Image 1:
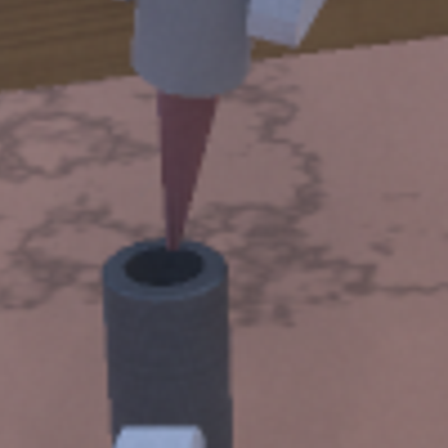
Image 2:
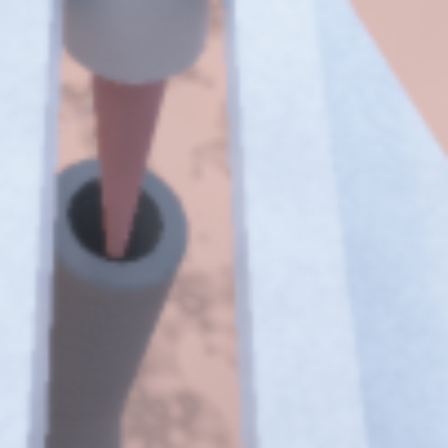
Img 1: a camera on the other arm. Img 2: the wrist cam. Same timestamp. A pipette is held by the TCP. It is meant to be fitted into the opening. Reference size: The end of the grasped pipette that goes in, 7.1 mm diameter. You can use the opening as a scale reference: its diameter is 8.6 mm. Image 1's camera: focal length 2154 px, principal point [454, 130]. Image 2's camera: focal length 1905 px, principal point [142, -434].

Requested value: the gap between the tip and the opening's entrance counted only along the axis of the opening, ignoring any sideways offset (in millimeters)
1 mm
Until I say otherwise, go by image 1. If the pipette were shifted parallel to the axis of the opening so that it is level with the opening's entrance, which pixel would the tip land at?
[173, 250]
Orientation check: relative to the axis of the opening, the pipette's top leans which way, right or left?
Right
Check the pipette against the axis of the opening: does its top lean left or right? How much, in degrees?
Right, 6 degrees
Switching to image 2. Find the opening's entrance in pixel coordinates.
[115, 219]
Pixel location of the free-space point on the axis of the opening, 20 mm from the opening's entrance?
[167, 71]
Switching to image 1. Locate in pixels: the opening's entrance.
[164, 266]
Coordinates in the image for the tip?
[172, 246]
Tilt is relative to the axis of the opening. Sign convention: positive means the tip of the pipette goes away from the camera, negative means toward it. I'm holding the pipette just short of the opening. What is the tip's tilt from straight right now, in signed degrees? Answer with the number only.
11
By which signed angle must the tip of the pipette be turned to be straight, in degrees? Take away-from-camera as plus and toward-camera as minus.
-11°
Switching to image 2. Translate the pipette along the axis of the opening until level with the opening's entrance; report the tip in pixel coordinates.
[114, 255]
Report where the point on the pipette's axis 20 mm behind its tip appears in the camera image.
[129, 70]
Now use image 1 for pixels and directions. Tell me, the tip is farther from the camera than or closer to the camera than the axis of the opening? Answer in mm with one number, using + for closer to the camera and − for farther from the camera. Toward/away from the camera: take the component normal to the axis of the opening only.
-3
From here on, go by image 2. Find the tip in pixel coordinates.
[115, 251]
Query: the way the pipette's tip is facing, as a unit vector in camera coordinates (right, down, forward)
[-0.06, 0.89, 0.45]
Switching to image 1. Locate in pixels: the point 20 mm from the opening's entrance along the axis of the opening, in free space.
[156, 95]
